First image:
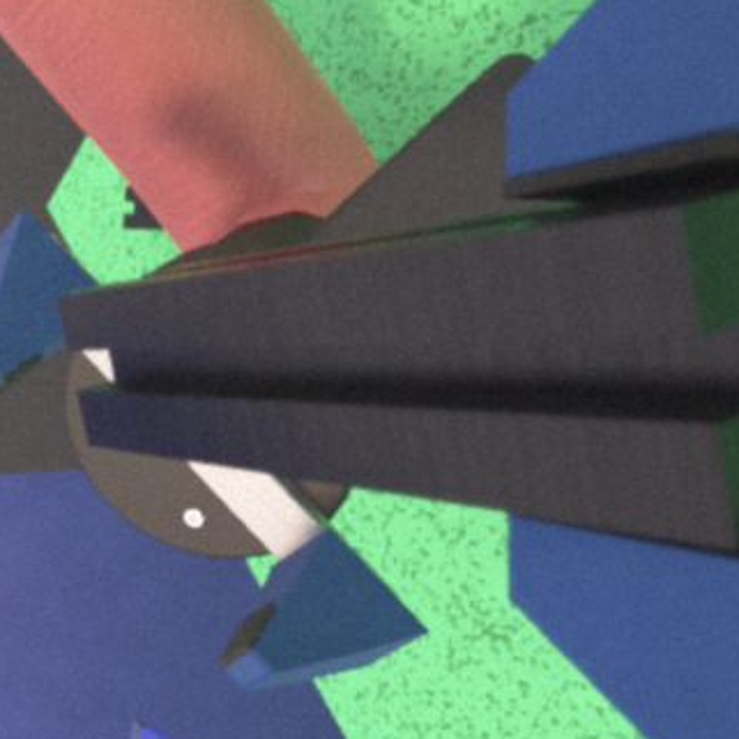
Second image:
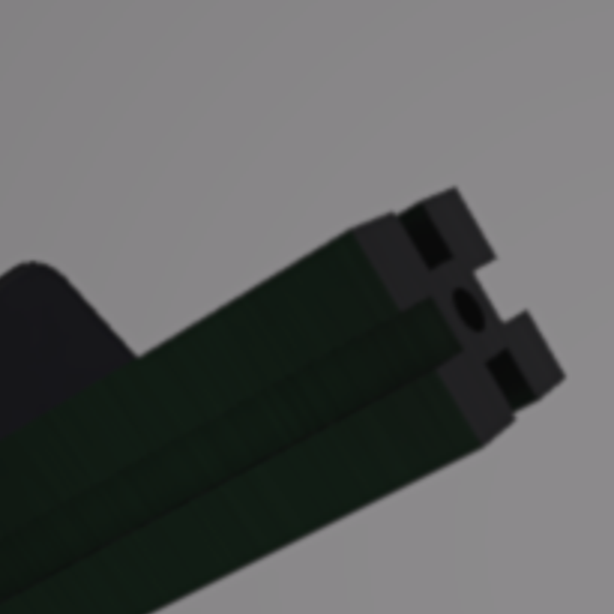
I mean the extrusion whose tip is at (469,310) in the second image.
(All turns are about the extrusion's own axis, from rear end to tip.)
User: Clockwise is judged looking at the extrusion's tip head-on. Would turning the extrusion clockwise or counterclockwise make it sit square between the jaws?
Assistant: Counterclockwise

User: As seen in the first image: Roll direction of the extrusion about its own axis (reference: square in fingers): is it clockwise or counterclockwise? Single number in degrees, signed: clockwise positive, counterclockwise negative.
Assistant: -13

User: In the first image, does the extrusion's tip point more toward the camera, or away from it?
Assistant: Away

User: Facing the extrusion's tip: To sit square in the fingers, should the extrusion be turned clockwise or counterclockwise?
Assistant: Counterclockwise

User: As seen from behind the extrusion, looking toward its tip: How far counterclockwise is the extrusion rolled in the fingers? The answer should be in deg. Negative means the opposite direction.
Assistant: 13
